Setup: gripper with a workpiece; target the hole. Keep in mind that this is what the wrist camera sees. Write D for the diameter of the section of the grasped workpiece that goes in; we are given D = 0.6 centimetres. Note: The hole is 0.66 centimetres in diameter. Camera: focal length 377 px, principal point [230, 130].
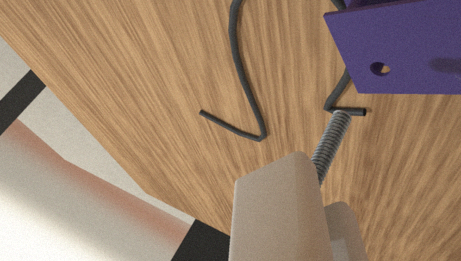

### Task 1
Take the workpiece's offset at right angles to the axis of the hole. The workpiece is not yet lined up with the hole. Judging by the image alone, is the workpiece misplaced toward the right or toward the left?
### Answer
Toward the left

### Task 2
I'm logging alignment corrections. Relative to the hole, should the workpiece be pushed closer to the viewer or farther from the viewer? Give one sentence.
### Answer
It should be pushed farther from the viewer.
